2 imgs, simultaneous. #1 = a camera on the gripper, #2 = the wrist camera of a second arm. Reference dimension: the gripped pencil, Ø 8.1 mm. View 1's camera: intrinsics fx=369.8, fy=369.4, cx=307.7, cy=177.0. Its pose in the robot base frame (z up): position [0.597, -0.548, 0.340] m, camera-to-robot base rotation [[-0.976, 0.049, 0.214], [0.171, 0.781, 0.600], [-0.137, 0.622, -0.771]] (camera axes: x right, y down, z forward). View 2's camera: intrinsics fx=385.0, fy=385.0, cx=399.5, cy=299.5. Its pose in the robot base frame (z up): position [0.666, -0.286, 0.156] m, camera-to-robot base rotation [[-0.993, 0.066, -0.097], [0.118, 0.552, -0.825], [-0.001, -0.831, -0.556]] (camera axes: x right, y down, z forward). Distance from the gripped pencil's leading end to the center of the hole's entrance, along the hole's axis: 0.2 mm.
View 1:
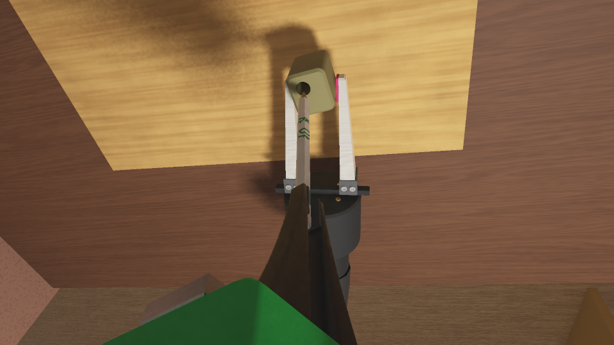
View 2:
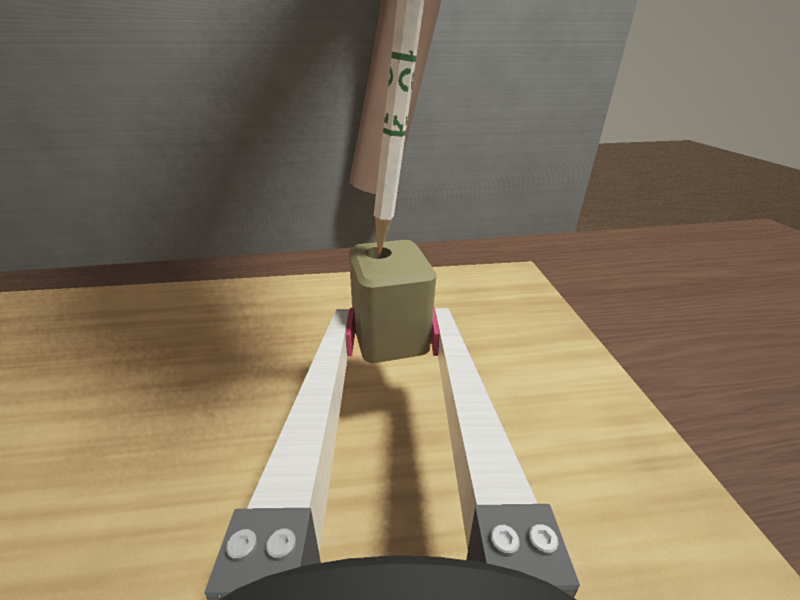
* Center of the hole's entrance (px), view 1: [303, 88]
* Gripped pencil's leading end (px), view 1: [303, 91]
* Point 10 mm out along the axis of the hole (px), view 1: [301, 94]
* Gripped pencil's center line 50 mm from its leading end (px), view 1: [303, 124]
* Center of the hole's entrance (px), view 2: [378, 252]
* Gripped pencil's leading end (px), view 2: [378, 254]
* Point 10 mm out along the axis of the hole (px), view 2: [378, 230]
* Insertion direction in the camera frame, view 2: [-0.02, 0.83, 0.55]
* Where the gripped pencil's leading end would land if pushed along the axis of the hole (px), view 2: [378, 255]
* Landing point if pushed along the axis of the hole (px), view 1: [303, 91]

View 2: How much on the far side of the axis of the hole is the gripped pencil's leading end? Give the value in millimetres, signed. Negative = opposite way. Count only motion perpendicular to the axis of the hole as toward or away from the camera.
-2.4

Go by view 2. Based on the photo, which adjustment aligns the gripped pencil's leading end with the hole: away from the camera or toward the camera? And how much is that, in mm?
Away, 2.4 mm

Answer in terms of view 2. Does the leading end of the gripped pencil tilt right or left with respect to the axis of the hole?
Left

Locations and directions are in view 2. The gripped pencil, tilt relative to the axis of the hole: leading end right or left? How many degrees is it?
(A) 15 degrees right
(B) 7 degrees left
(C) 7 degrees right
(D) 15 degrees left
B
